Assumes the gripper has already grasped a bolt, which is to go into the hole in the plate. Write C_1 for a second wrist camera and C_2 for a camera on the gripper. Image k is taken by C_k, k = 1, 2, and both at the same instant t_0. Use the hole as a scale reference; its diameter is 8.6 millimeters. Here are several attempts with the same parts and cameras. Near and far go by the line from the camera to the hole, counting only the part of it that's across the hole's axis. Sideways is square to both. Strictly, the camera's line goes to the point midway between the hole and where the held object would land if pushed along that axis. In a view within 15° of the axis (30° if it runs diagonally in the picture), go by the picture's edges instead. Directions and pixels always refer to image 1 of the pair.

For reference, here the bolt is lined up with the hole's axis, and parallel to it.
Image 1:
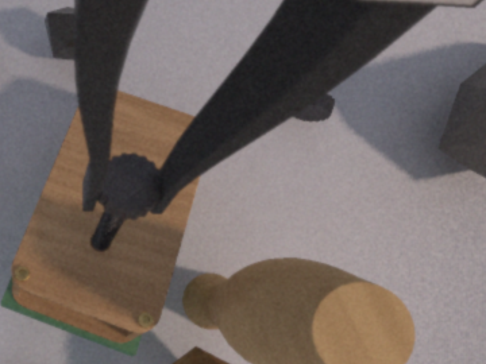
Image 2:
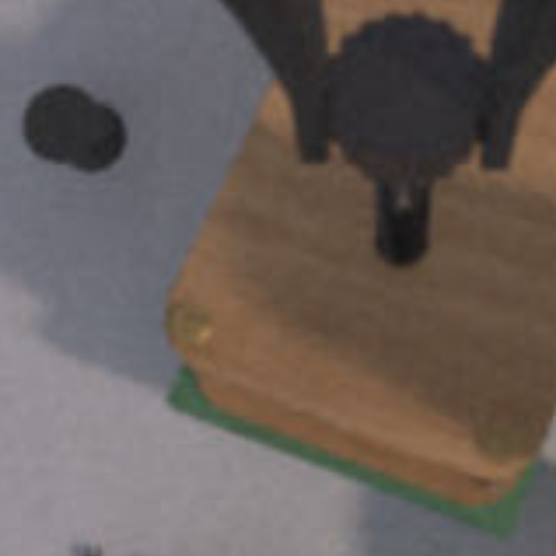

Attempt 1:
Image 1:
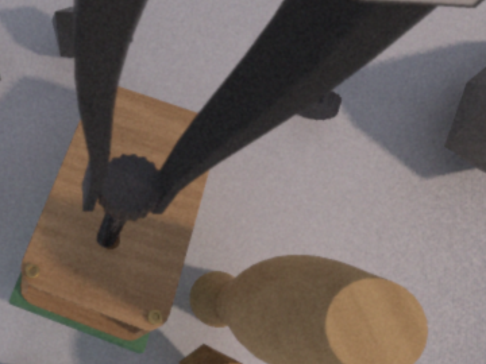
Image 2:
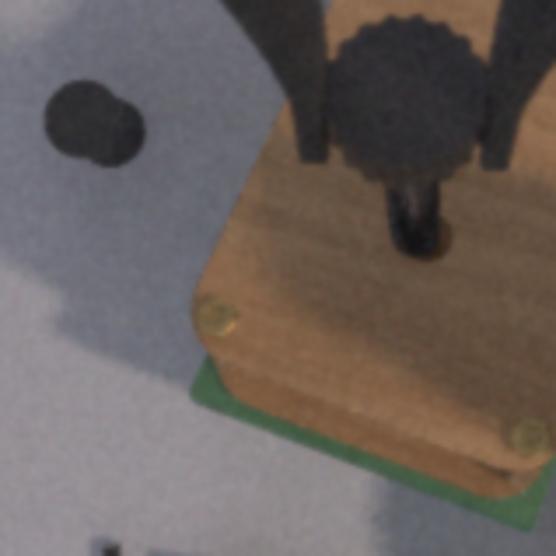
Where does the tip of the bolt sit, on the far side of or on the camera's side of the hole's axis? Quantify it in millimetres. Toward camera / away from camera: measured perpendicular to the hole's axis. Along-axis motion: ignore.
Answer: camera's side, 0.9 mm
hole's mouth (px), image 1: [109, 239]

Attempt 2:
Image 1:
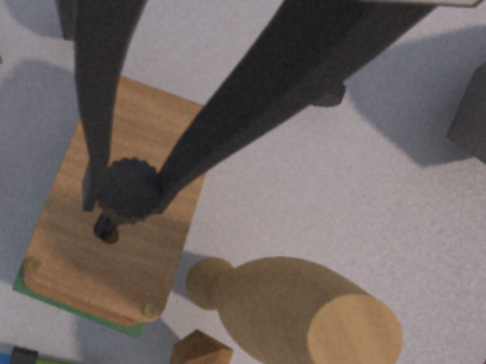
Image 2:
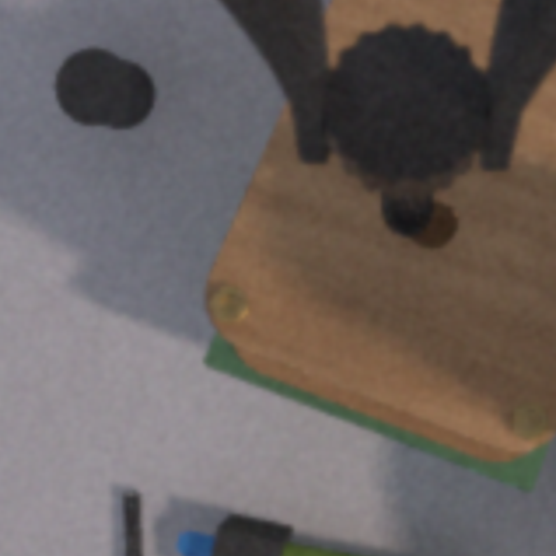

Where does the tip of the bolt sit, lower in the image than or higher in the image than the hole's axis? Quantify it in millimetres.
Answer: higher, 0.1 mm
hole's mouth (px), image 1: [109, 234]

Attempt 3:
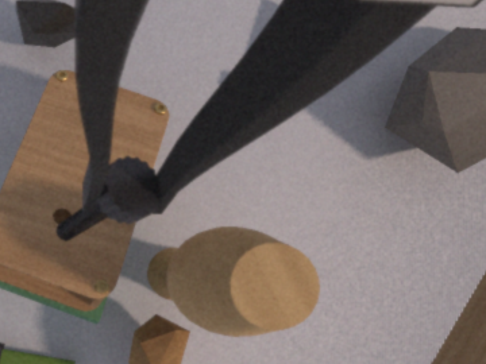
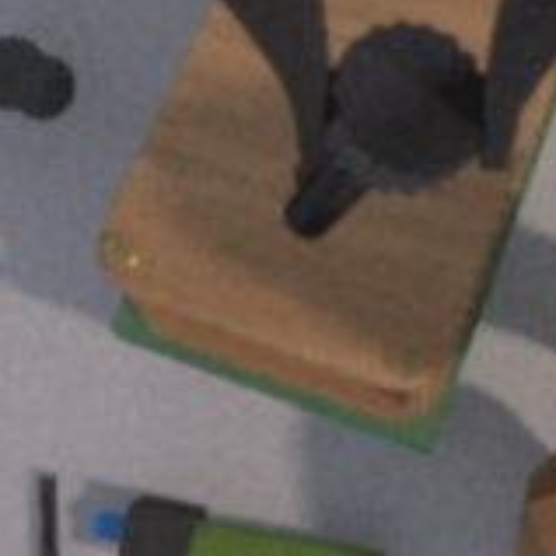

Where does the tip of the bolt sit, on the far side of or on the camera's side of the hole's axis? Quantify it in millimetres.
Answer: camera's side, 11.5 mm
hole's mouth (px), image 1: [62, 216]
